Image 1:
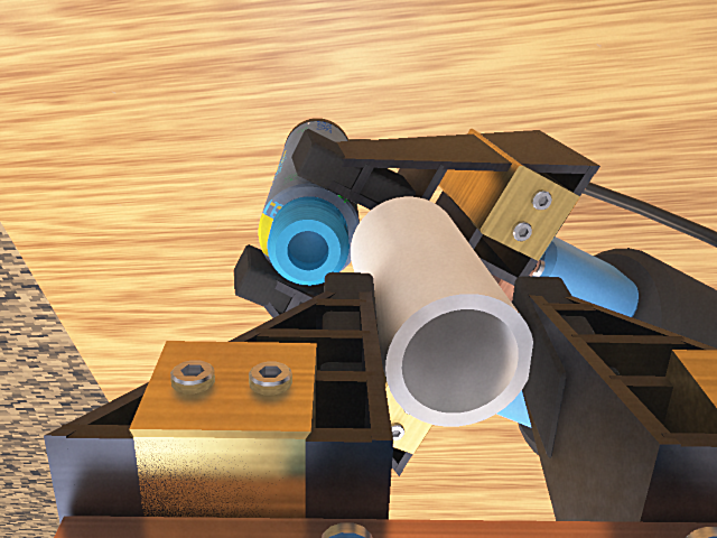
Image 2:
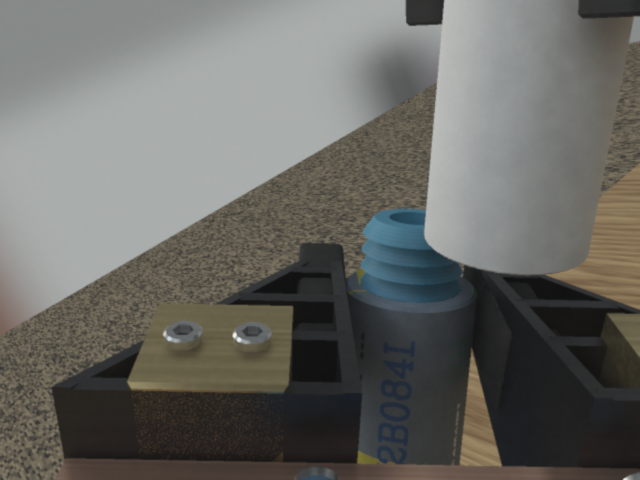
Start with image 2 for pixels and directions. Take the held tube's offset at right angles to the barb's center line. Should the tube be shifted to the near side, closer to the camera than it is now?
No
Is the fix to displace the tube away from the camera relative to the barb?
Yes
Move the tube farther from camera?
Yes
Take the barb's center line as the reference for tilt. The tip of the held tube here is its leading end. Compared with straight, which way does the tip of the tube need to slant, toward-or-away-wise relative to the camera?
Toward the camera
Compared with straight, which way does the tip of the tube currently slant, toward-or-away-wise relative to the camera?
Away from the camera
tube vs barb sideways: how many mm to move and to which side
14.2 mm, left
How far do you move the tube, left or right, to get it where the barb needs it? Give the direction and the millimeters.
14.2 mm left
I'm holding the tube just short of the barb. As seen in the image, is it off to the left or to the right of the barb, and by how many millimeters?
To the right, 14.2 mm
